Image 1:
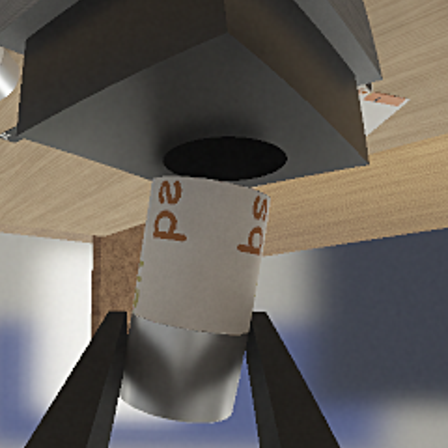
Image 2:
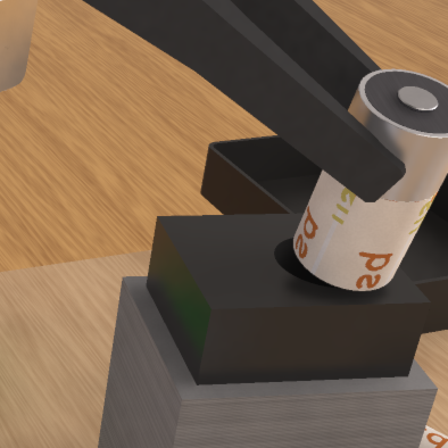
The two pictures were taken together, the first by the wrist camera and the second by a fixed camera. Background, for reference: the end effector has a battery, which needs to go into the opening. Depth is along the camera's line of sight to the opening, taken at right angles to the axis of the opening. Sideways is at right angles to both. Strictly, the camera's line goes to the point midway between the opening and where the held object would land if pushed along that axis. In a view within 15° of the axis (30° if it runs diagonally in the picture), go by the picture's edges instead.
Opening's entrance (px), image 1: (225, 161)
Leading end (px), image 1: (211, 188)
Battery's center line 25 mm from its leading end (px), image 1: (197, 277)
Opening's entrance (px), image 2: (325, 261)
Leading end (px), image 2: (343, 255)
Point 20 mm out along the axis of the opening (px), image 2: (339, 207)
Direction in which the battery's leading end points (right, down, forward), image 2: [-0.12, 0.72, 0.68]
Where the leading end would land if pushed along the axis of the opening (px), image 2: (339, 270)
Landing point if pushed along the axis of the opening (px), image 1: (210, 168)
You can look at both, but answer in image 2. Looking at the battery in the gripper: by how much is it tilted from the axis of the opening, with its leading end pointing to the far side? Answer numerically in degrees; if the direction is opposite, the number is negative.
11
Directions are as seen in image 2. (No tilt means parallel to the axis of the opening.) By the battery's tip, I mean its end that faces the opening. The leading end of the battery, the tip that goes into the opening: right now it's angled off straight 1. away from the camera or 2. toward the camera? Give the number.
1
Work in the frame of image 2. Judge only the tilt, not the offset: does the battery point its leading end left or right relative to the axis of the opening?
Left
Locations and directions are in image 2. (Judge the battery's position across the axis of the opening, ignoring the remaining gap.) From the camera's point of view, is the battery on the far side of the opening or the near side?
The near side
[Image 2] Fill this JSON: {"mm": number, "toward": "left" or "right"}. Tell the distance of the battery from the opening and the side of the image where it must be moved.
{"mm": 4.9, "toward": "left"}
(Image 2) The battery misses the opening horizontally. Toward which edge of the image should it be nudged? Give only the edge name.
left
